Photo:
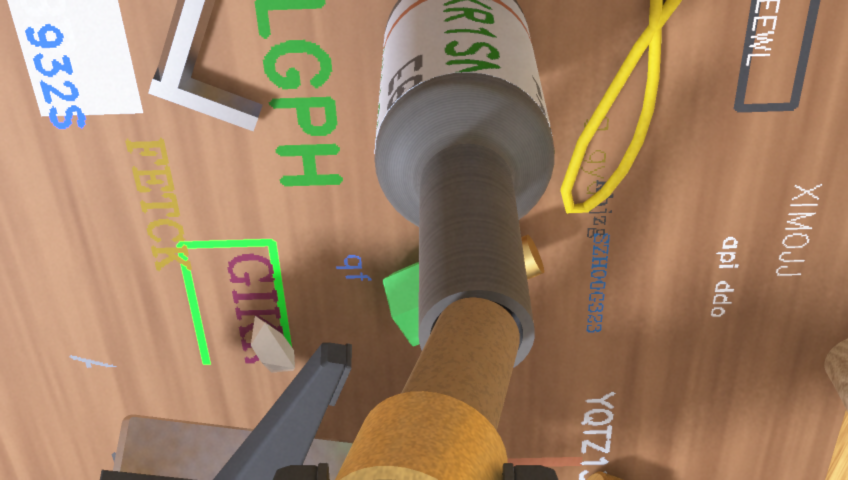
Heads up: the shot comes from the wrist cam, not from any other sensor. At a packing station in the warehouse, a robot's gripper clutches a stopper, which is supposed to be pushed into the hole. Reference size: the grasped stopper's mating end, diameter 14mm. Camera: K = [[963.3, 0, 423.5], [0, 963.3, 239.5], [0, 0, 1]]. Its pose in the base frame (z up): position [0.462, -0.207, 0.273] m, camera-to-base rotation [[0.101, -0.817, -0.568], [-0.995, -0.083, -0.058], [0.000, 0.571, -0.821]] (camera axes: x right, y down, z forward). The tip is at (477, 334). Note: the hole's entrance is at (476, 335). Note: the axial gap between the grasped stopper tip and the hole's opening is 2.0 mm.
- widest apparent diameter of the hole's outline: 93 px
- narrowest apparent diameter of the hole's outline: 71 px
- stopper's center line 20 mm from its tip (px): (449, 409)
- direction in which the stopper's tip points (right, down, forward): [0.24, -0.43, 0.87]
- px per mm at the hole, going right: 6.3
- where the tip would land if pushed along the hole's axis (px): (477, 326)
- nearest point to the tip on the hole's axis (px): (477, 344)
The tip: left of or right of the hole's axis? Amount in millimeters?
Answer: 0 mm
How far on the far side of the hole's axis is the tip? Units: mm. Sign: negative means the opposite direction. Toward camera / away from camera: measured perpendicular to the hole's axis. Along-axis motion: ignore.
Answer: -2
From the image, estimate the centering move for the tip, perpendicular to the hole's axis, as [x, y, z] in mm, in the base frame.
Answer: [-1.9, -0.2, 0.0]
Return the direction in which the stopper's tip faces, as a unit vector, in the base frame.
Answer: [-0.12, -0.25, -0.96]
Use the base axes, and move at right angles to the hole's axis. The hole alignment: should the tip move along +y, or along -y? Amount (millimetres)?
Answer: 0 mm
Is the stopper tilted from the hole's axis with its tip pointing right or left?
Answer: right
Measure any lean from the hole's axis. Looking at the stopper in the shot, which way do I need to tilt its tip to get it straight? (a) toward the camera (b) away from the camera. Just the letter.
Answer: a
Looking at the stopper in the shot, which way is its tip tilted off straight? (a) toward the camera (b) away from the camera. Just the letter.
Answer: b
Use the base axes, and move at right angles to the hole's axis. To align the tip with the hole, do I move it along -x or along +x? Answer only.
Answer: -x
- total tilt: 16°
